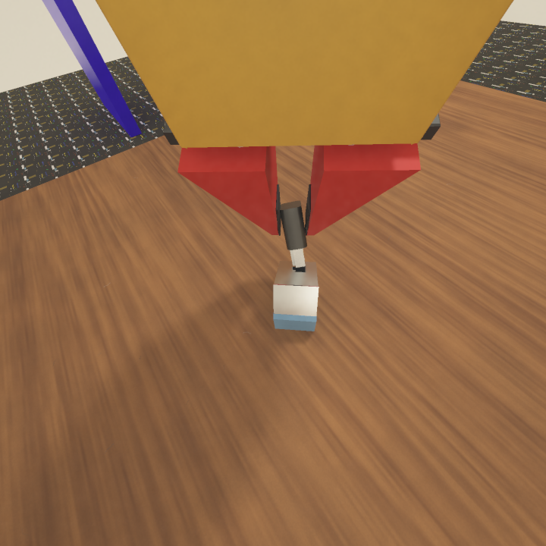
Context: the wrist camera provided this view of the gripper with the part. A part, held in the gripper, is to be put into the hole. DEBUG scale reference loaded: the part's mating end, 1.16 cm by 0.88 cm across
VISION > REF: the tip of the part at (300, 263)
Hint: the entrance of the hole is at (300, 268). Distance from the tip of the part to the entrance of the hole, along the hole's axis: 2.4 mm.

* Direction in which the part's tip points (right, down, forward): [0.21, 0.86, 0.46]
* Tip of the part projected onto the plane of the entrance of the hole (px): (300, 266)
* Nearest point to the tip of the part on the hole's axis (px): (300, 265)
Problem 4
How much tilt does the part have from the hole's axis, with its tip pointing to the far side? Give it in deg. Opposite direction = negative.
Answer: 5
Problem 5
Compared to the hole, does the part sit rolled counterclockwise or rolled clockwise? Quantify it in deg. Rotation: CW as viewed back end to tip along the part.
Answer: Unclear from this view: somewhere between 14 degrees clockwise and 16 degrees counterclockwise. A closer look or another angle would help.
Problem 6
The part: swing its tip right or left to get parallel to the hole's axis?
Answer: Left
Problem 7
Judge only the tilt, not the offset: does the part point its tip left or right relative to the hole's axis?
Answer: Right
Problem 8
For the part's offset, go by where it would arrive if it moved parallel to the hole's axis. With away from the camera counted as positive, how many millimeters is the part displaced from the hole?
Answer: 4 mm
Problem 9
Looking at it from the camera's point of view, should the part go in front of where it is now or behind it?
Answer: front
